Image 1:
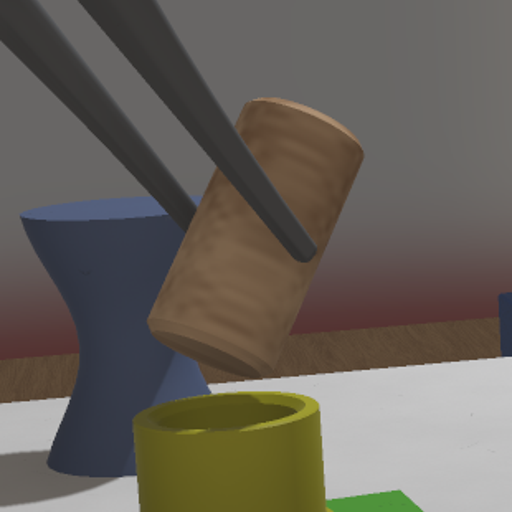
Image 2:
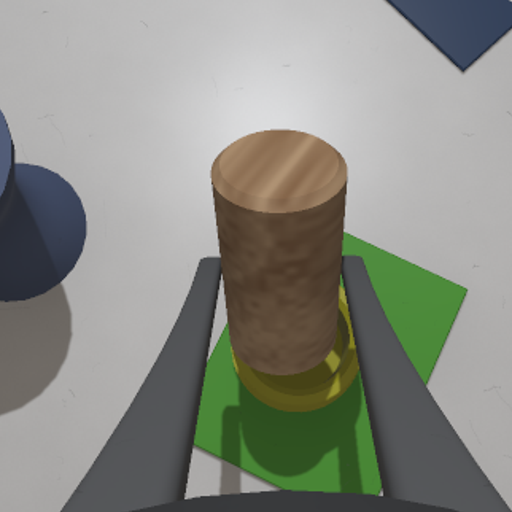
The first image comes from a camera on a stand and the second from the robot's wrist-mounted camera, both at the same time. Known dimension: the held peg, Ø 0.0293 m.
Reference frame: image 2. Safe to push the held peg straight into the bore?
Not yet. Tilt the held peg's top 34° down in the image, pivoting on its bottom. Move the held peg 4.7 mm right and 1.0 mm up in the image. Then guide it straight in.
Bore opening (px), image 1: (226,410)
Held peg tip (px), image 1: (206,354)
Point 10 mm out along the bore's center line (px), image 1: (223,365)
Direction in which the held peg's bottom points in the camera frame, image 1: [-0.33, 0.90, -0.29]
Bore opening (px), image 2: (299,337)
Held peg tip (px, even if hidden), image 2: (282,336)
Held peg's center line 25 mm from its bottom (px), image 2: (281,271)
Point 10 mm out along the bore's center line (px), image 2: (299,333)
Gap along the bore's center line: 12.1 mm
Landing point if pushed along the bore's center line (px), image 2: (282,340)
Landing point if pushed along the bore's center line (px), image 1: (210,408)

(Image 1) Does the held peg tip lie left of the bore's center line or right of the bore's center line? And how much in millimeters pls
3.4 mm left

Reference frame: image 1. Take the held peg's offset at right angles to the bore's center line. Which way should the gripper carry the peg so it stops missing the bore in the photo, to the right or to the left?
It should carry it to the right.

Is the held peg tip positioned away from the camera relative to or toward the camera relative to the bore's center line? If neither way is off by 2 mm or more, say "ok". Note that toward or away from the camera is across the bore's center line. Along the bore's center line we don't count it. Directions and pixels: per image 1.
Away

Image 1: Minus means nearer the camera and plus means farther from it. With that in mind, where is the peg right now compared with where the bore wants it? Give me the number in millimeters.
+3.4 mm
